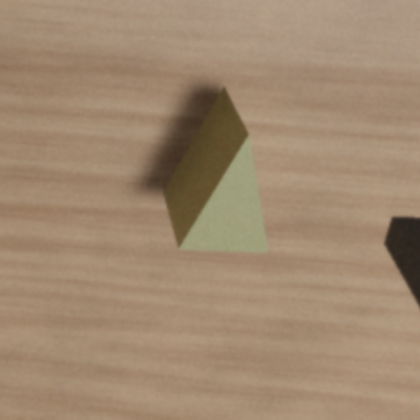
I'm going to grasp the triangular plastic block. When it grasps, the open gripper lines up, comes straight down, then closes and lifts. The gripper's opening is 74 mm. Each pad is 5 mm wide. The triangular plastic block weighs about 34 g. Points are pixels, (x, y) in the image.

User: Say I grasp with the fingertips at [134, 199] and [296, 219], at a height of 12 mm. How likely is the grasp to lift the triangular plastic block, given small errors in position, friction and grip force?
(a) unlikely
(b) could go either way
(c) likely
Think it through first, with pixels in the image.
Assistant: Way in: clear.
The fingers overlap it by 21 mm from their tips.
Width at the pads: 36 mm
Once gripped, the pads press on it about 5° from head-on.
Weight: about 34 g
Center of mass: [219, 186], 19 mm horizontally from the middle of where it's gripped
The pads can hold that.
Answer: c
